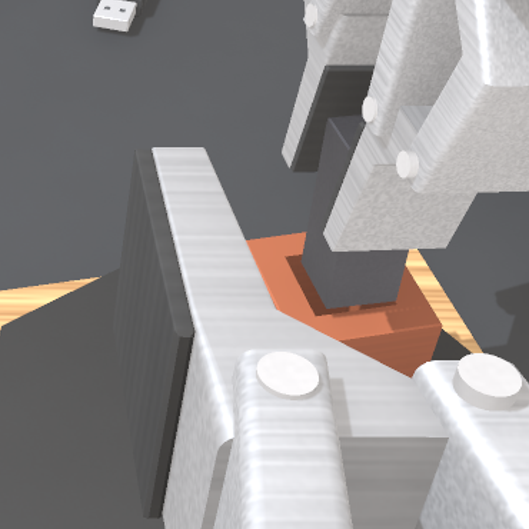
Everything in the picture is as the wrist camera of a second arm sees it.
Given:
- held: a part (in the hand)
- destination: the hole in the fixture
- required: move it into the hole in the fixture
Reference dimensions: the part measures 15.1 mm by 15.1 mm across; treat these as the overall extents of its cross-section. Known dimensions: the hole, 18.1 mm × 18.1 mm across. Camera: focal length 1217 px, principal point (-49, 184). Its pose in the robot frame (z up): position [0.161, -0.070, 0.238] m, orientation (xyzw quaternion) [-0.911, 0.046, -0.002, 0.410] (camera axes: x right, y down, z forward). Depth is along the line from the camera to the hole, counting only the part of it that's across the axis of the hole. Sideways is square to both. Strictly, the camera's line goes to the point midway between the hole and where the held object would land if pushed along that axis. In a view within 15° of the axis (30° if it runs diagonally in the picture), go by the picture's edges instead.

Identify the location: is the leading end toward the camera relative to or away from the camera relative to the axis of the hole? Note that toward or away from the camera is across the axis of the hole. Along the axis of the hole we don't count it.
Toward

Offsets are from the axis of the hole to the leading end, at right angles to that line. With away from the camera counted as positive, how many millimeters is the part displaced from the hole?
-2.0 mm

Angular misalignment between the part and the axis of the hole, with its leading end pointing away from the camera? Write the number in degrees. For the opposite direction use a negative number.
-4

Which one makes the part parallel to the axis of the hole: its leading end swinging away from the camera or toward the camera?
Away

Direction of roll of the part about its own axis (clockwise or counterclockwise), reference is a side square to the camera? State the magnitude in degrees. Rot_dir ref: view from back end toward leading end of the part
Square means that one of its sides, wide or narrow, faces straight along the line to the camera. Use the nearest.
29° counterclockwise

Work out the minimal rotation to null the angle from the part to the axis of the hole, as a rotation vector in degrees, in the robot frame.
[4, 0, 0]

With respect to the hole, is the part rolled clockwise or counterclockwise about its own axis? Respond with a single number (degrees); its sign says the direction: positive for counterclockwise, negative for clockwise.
-2

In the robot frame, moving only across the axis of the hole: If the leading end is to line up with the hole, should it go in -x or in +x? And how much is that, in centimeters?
0.05 cm -x

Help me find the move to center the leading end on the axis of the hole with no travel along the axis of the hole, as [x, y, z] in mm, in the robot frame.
[-0.5, 2.5, 0.0]

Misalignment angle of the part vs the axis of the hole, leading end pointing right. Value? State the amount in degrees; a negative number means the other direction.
+2

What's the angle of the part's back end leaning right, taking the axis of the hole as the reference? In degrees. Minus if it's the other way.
-2
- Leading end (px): (347, 282)
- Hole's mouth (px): (339, 280)
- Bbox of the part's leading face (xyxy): [300, 255, 395, 310]
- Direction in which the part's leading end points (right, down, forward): [0.04, 0.79, 0.61]
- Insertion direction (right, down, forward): [0.03, 0.75, 0.66]
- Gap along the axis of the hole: 0.19 cm
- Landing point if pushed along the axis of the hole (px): (345, 288)
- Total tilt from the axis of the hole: 4°
